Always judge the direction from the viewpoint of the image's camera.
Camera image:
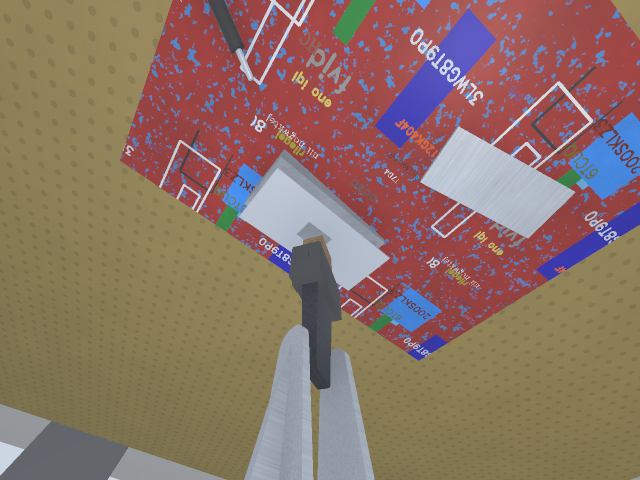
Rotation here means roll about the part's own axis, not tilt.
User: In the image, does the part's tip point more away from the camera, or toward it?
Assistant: away
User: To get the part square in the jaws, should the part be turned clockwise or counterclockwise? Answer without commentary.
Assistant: counterclockwise
